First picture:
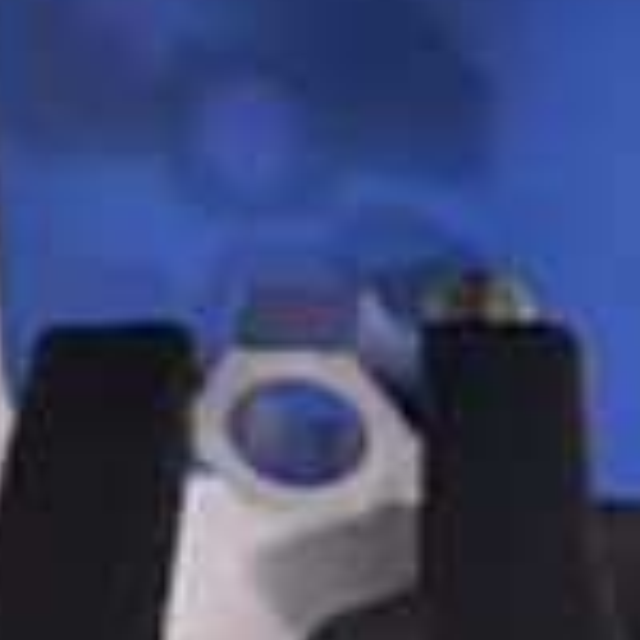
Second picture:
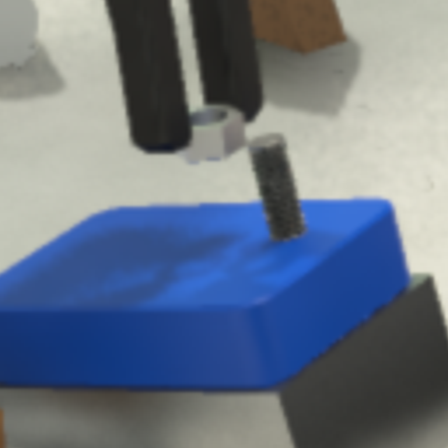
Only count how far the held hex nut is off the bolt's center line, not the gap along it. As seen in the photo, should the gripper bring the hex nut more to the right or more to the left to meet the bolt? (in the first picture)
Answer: It should bring it more to the right.
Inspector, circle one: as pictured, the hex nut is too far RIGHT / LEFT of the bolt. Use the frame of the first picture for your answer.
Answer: Left
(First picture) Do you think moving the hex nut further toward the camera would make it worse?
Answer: Yes
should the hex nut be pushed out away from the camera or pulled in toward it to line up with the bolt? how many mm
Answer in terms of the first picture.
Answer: pushed out away from the camera, 4 mm
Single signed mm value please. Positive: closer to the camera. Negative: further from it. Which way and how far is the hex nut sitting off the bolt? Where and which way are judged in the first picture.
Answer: 4
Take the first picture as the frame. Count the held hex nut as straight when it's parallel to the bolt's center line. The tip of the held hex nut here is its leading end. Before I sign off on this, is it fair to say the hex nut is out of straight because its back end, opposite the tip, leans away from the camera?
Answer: Yes
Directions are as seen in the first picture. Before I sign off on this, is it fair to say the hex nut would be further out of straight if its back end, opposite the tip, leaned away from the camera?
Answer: Yes
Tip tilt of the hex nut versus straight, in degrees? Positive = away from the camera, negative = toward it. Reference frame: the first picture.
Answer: -9°
